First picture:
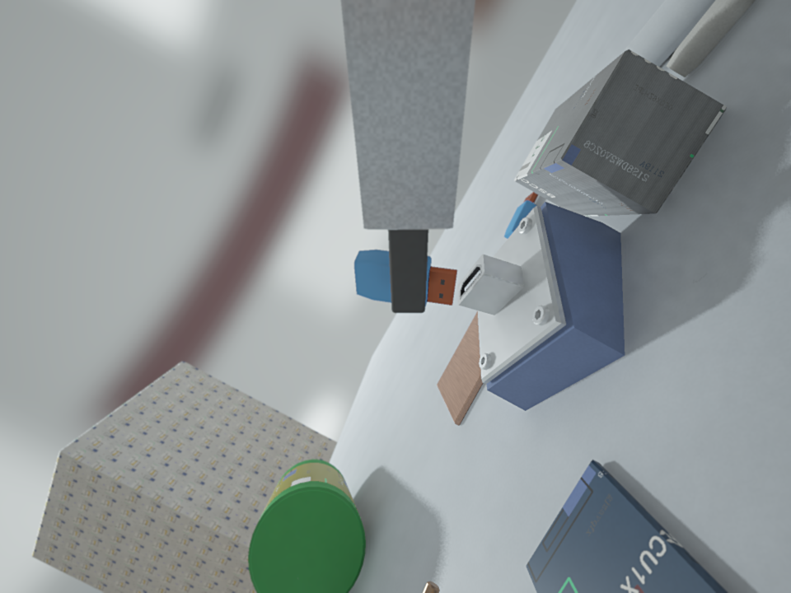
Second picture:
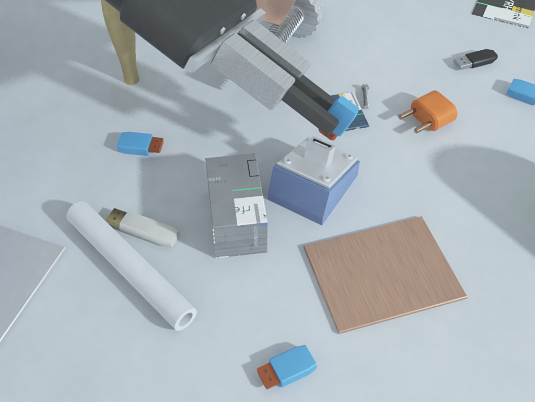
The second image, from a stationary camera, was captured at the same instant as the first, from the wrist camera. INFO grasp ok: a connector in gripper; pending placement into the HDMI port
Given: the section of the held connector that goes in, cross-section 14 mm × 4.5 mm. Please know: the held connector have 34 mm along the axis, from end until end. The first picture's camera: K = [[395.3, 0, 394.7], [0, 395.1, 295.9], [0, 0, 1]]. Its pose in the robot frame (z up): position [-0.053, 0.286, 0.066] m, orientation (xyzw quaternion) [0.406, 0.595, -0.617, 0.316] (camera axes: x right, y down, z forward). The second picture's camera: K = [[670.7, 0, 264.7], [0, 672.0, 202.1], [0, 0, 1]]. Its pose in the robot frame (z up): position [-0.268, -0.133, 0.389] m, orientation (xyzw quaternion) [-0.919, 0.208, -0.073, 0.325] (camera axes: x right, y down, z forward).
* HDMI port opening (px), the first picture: (470, 280)
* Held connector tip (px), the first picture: (455, 286)
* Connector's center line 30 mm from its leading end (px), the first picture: (369, 274)
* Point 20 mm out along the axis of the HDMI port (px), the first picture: (416, 264)
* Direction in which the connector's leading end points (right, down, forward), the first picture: [0.98, 0.14, -0.15]
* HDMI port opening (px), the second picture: (321, 143)
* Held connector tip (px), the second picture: (326, 134)
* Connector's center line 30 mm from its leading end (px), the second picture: (345, 108)
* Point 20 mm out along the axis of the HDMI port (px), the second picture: (327, 119)
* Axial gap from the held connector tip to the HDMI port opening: 0.55 cm
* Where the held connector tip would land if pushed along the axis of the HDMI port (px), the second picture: (324, 141)
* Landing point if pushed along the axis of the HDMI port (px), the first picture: (470, 290)
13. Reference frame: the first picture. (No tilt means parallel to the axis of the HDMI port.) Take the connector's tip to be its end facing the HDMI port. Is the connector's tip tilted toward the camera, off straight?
Yes.
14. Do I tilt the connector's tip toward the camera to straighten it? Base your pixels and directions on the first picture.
No.
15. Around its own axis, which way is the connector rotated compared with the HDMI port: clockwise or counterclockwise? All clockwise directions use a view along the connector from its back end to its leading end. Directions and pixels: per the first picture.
Counterclockwise
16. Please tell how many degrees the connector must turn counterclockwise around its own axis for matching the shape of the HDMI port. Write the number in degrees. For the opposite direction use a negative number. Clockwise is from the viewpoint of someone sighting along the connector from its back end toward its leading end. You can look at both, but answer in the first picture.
-8
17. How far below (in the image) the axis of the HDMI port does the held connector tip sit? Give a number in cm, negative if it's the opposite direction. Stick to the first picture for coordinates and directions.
0.34
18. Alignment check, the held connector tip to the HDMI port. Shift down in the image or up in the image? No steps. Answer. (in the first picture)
Up
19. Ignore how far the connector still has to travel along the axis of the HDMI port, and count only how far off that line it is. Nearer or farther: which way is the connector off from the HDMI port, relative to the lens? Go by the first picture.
Nearer
